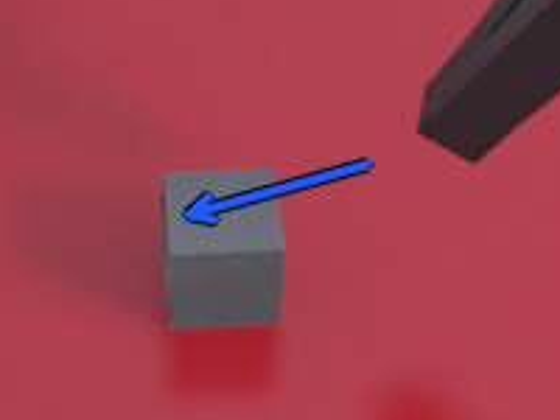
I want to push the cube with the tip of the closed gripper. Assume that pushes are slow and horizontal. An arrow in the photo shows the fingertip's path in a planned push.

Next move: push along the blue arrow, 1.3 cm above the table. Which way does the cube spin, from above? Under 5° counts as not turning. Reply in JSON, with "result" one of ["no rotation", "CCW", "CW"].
{"result": "CCW"}

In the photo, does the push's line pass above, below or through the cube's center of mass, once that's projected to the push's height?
Above it

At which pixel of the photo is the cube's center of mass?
(221, 248)

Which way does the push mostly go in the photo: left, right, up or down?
left

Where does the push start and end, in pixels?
From (366, 164) to (189, 214)
